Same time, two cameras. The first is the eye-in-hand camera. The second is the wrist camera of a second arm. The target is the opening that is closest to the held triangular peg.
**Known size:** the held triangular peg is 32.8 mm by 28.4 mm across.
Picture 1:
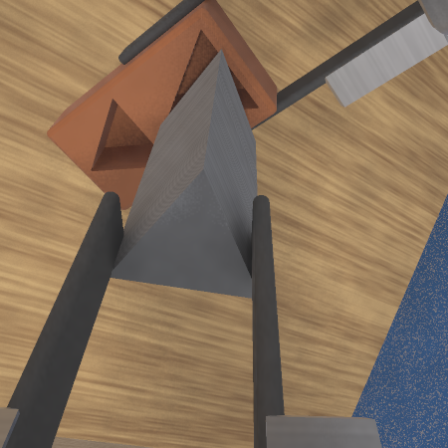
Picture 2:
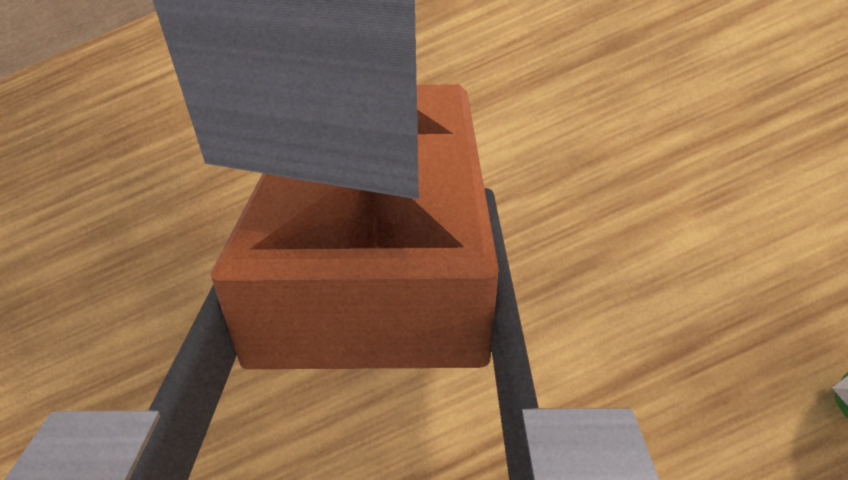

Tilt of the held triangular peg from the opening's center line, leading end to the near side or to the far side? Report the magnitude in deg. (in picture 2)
4 degrees to the far side
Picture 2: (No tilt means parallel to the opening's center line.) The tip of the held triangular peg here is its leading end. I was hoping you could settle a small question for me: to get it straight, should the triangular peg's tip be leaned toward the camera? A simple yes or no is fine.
Yes
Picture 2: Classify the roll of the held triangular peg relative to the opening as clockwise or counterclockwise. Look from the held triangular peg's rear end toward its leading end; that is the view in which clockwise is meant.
clockwise
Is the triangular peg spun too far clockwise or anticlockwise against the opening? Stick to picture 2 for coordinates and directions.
clockwise
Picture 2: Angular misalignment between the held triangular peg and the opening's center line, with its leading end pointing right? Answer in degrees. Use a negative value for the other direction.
0
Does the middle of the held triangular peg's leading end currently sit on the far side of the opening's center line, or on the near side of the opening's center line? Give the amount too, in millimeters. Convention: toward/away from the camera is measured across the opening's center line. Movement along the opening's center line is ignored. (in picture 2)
0.0 mm
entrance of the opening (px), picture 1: [209, 85]
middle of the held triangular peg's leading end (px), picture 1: [212, 106]
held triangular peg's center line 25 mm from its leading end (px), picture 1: [207, 136]
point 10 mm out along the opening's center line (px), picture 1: [206, 96]
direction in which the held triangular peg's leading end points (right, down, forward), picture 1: [0.02, -0.56, 0.83]
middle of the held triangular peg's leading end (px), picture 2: [334, 147]
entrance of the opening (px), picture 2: [362, 214]
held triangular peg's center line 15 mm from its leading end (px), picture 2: [321, 49]
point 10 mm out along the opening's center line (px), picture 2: [357, 160]
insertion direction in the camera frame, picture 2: [0.01, 0.81, 0.59]
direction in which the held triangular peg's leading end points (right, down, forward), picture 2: [0.01, 0.77, 0.64]
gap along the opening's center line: 12.6 mm
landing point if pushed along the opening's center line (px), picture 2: [343, 216]
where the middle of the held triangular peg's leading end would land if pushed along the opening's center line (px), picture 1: [216, 92]
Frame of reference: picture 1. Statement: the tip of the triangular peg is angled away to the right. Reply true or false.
false
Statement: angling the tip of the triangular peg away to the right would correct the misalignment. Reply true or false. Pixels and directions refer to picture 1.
true
